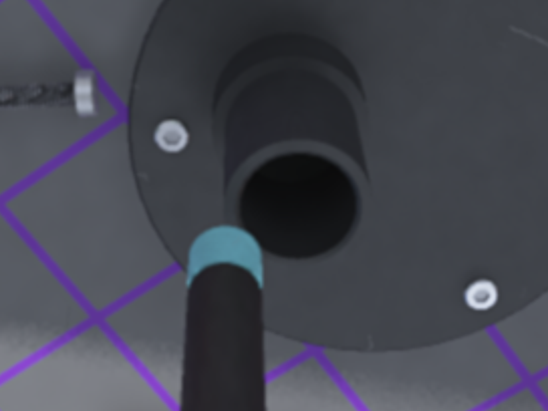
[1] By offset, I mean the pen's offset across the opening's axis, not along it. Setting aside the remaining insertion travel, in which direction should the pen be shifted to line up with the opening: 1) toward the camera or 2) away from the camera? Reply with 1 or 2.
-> 1

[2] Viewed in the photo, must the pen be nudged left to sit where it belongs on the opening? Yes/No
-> No

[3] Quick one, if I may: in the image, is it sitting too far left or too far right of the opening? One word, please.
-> left

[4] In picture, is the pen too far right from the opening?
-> No
